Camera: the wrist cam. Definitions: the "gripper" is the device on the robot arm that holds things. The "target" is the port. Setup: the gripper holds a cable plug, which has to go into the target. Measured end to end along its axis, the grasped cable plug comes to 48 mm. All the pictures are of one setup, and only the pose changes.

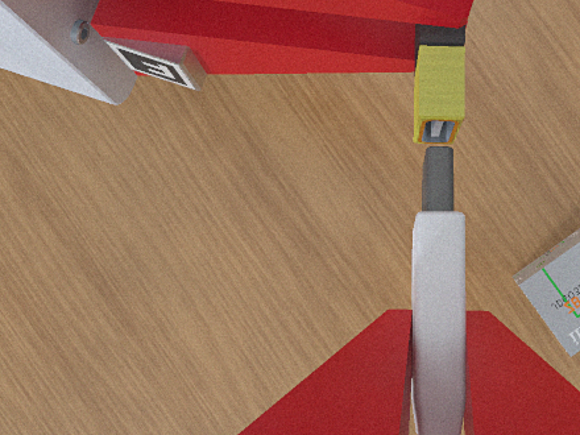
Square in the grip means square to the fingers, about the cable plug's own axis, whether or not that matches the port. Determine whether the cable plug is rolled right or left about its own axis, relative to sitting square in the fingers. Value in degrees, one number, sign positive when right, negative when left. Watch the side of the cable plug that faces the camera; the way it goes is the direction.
4
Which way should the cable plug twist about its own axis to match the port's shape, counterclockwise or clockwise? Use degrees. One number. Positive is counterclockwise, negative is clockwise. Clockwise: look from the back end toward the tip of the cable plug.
-1
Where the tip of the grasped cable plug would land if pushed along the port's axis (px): (437, 132)
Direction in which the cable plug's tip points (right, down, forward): [0.01, -0.98, 0.20]

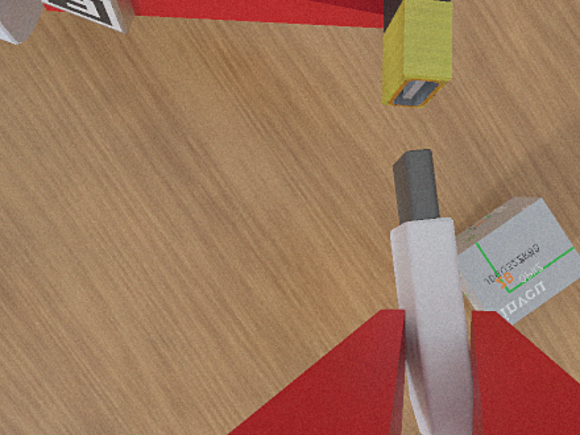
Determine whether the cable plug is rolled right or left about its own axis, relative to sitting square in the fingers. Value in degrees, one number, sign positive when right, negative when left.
13
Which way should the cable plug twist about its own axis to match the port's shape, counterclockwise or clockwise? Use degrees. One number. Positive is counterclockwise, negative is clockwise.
-3
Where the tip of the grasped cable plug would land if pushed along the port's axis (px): (411, 103)
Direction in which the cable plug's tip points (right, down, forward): [-0.12, -0.99, 0.06]

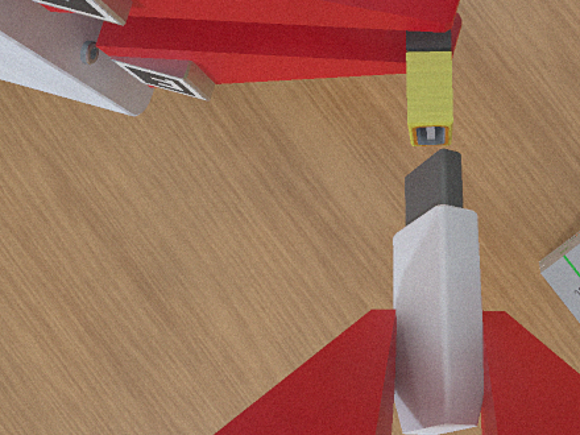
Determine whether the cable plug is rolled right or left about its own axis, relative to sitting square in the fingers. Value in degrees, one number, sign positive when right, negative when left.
31
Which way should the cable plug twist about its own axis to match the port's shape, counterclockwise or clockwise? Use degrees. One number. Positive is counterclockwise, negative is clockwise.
32
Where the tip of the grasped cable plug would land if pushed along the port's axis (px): (431, 141)
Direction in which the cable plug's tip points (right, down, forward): [-0.01, -0.93, 0.37]

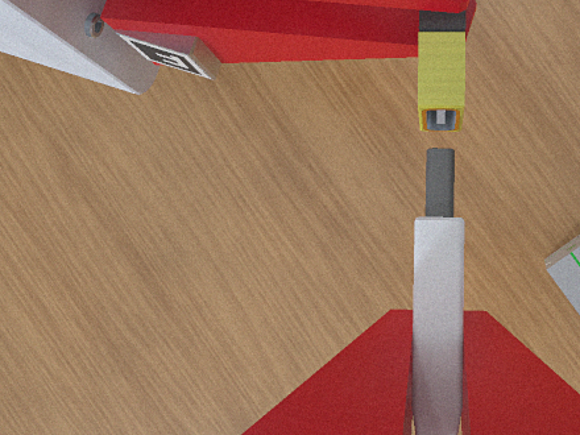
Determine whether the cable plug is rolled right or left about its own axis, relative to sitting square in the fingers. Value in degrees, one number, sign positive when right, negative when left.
0
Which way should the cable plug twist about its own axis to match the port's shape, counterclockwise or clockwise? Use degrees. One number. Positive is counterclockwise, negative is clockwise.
0
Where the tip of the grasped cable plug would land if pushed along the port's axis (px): (440, 120)
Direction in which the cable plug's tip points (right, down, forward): [0.02, -1.00, 0.10]

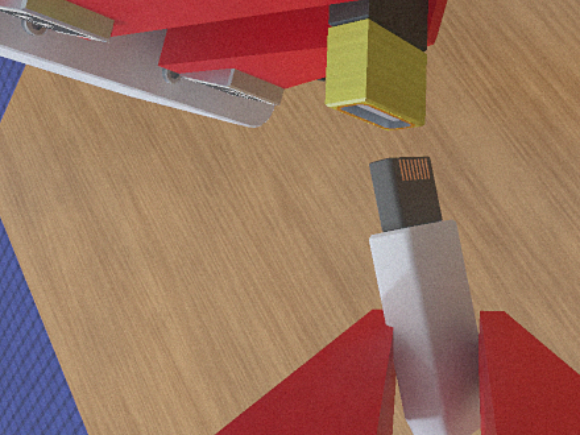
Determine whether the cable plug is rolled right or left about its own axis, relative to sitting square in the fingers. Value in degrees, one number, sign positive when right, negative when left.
-29
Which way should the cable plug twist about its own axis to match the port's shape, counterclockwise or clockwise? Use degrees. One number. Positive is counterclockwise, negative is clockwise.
0
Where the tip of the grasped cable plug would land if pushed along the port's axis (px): (401, 128)
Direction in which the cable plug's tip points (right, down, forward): [-0.20, -0.98, 0.00]

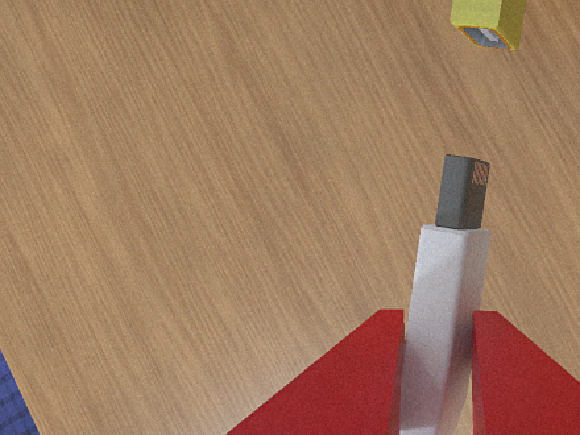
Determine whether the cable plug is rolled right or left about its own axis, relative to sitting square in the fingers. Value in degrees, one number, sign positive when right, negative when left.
-17
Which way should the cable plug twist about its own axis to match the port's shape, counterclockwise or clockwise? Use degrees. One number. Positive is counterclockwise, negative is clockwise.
0
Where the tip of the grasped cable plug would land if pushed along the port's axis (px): (486, 38)
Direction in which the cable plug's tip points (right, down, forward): [0.14, -0.99, -0.07]

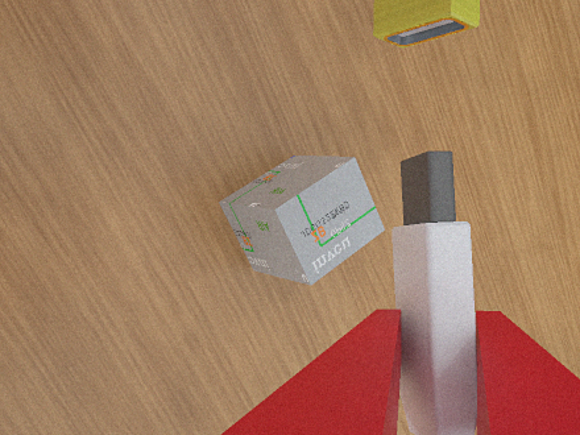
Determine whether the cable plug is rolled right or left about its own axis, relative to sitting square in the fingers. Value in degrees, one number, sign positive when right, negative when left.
23
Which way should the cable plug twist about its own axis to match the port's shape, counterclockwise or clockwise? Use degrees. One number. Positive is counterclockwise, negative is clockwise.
-29
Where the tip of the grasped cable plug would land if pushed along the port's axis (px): (427, 36)
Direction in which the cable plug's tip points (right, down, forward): [-0.05, -1.00, 0.02]

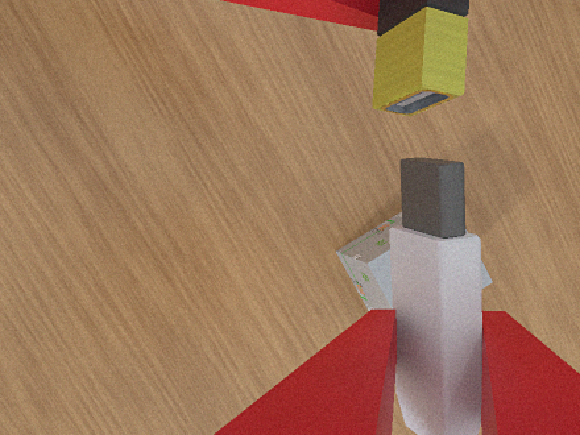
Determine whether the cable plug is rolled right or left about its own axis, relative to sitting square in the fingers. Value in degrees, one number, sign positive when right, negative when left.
32
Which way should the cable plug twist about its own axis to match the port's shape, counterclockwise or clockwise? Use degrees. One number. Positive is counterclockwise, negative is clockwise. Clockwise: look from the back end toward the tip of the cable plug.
1
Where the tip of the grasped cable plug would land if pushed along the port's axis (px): (434, 103)
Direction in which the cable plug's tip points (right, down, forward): [-0.04, -0.98, -0.19]
